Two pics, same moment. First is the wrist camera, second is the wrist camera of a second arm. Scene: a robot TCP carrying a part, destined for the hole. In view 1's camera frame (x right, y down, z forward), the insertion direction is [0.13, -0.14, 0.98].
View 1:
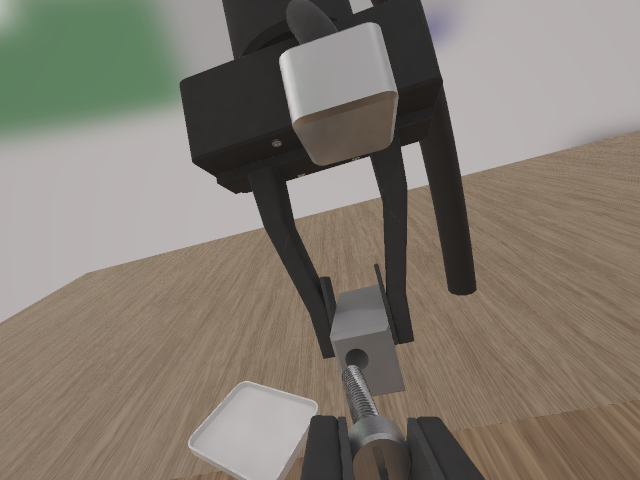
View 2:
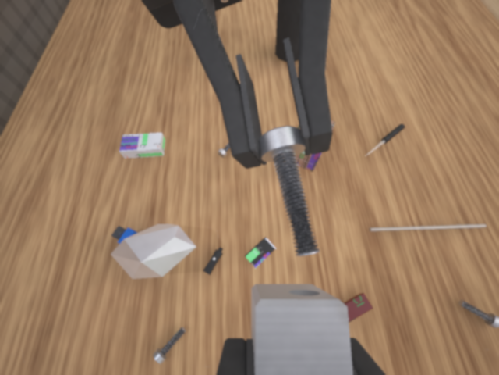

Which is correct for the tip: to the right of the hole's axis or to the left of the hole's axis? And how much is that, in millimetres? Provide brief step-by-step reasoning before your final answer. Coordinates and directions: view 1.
Tip at (351, 375), hole at (356, 359)
Gap along the axis ≈ 11.4 mm
Pushed straight in, it lands at (352, 358)
Its miss has a component of 4.2 px to the left
Scale that way ≈ 2.54 px/mm
Offset = 4.2 / 2.54 = 1.7 mm
Answer: 1.7 mm left
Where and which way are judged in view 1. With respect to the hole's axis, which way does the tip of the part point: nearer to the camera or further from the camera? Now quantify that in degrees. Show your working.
If it were straight, the part would be seen about 32° from end-on
It's seen about 29° from end-on
Its tail end leans 32 - 29 = 3° nearer to the camera, so its tip points further from the camera
Answer: 3° further
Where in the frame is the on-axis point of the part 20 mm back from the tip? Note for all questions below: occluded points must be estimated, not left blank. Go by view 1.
(363, 409)
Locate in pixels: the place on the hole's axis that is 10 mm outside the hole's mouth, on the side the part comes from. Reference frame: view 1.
(356, 374)
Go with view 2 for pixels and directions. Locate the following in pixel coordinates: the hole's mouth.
(304, 292)
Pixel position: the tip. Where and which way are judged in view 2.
(307, 253)
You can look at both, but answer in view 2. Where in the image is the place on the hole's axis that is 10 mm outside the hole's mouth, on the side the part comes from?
(302, 258)
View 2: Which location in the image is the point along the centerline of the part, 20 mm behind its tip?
(292, 192)
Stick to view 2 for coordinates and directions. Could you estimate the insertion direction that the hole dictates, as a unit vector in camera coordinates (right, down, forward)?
[-0.01, 0.97, -0.24]
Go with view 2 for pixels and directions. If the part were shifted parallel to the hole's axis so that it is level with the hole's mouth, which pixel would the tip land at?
(309, 292)
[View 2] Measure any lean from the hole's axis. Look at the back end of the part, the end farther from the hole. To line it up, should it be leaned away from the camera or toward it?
Away
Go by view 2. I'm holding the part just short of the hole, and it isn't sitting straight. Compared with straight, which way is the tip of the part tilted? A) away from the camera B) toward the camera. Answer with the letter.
A
